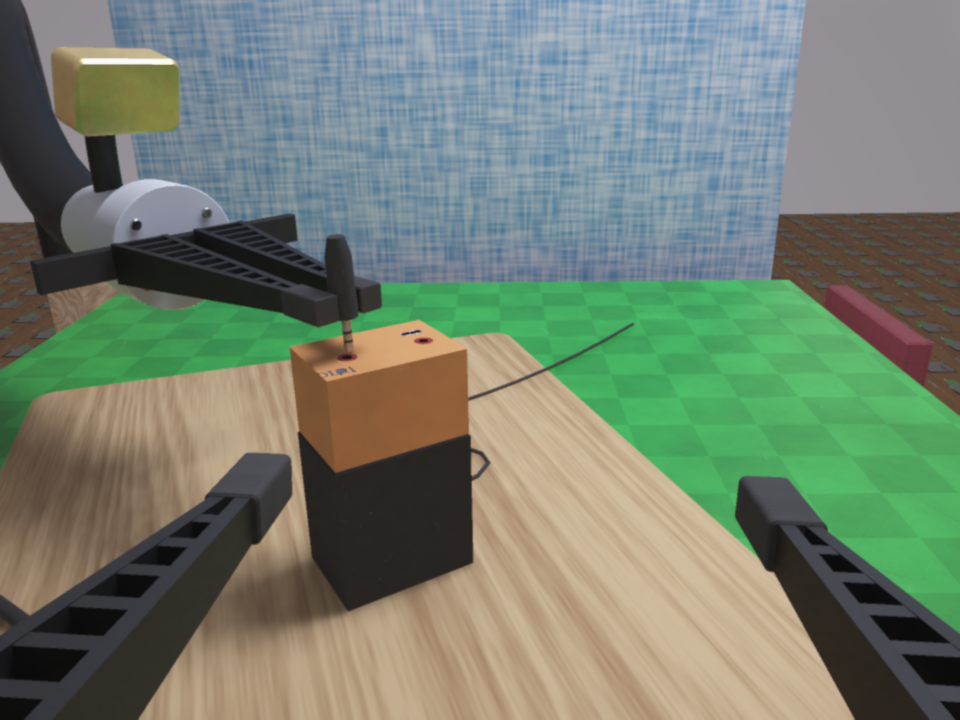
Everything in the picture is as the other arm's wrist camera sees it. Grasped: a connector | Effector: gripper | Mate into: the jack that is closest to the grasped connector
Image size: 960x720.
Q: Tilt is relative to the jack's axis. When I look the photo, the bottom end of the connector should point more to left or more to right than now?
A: left
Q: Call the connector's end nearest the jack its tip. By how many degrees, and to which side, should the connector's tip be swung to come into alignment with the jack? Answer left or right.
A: 2 degrees, left
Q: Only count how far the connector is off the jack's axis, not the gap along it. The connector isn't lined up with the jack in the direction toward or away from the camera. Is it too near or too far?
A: Too far
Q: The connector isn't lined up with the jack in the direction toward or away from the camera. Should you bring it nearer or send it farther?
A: Nearer
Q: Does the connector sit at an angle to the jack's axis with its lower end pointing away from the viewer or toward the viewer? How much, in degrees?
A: Away, 1°
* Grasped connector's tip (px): (349, 351)
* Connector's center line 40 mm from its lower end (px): (336, 246)
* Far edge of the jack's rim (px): (347, 355)
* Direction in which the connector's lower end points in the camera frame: [0.05, 0.92, 0.39]
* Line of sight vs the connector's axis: 68°
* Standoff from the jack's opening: 1.5 mm
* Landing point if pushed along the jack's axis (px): (350, 355)
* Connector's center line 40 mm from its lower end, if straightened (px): (340, 245)
